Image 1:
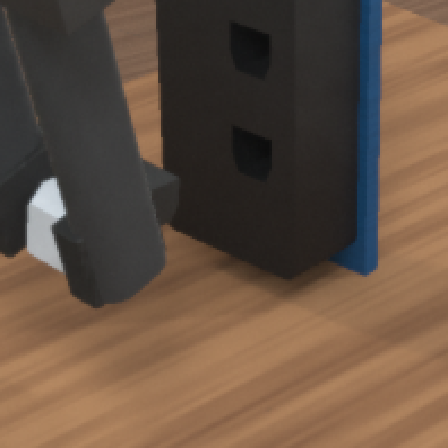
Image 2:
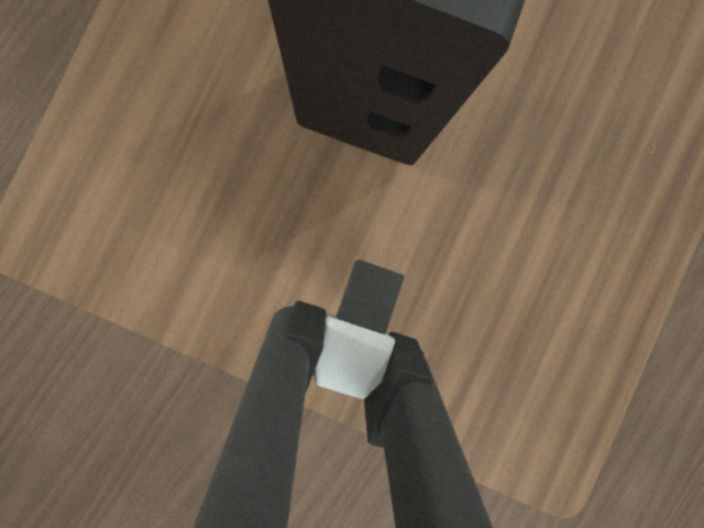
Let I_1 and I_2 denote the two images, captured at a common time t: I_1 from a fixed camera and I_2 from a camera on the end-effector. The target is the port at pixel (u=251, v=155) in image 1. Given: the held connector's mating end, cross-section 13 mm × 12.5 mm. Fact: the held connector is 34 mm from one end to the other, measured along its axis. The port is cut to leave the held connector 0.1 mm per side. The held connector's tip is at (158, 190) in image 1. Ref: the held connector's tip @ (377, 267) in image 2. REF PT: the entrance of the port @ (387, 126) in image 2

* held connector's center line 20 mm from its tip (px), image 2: (354, 336)
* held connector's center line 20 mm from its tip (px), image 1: (95, 218)
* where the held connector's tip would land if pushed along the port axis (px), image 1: (281, 128)
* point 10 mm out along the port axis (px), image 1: (224, 169)
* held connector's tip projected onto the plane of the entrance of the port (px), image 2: (426, 125)
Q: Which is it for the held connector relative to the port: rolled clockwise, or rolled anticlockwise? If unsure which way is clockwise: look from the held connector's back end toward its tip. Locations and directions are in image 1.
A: clockwise
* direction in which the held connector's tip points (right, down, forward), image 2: [0.32, -0.94, 0.08]
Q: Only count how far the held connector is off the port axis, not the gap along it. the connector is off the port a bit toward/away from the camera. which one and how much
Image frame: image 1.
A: toward, 14.4 mm
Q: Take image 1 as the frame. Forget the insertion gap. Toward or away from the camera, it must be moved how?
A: Away from the camera
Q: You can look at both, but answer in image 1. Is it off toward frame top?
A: Yes
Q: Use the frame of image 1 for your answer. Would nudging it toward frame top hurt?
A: Yes
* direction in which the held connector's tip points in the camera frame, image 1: [0.67, -0.33, 0.67]
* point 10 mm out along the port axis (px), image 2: (377, 156)
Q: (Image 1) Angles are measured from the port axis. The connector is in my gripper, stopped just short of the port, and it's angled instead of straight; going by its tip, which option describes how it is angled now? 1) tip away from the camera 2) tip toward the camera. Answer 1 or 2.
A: 1
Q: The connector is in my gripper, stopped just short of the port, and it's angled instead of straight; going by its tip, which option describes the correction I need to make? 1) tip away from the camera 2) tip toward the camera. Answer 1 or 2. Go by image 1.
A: 2
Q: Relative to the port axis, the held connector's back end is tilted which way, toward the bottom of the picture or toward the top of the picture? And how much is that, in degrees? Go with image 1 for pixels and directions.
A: up, 3°
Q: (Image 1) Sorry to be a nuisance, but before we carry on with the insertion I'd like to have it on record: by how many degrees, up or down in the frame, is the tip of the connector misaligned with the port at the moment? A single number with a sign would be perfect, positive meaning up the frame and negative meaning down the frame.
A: -3°
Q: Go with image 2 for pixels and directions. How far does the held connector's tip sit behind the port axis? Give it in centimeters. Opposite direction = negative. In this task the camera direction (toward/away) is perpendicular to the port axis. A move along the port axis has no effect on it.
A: -1.00
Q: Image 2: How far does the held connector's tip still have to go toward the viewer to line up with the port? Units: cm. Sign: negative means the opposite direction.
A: -1.00
